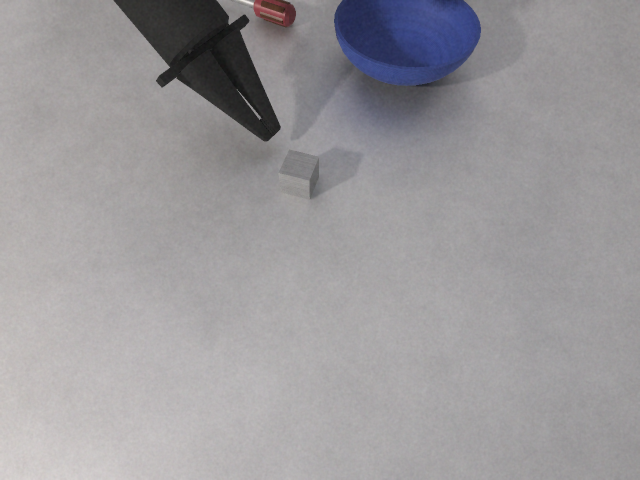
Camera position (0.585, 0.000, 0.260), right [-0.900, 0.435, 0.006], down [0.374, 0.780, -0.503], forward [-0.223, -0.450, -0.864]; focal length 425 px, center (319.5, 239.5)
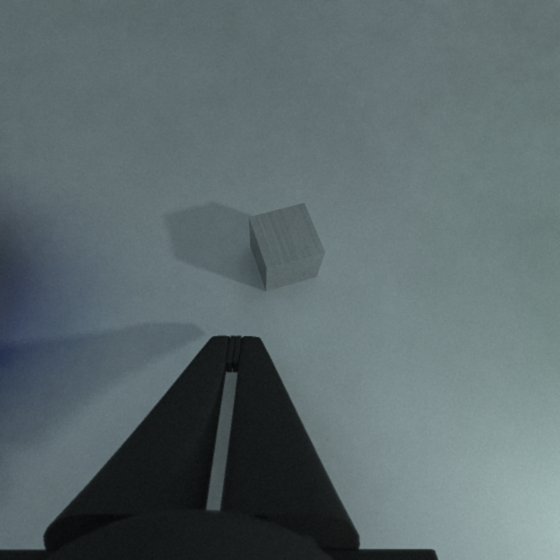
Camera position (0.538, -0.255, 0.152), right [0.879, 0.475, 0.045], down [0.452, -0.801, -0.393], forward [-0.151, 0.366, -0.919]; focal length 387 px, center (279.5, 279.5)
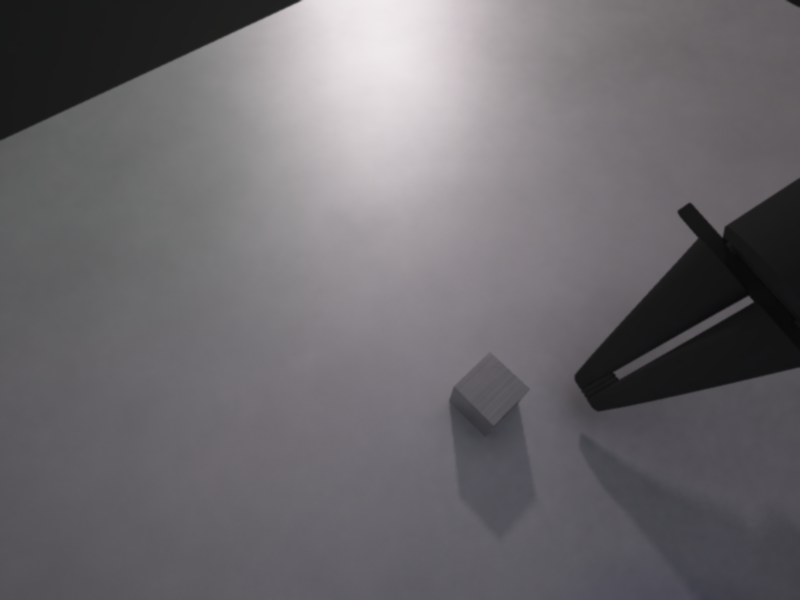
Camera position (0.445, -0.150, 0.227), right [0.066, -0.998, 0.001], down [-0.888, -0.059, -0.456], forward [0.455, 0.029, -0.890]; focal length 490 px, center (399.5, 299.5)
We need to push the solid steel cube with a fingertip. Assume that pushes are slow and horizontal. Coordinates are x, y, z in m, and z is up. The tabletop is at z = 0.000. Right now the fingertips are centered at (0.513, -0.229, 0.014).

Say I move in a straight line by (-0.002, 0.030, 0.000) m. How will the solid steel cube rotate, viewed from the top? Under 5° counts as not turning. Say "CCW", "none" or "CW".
none

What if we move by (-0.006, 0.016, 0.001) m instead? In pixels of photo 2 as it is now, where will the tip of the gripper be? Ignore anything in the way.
(244, 296)

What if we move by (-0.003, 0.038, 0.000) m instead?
(277, 255)
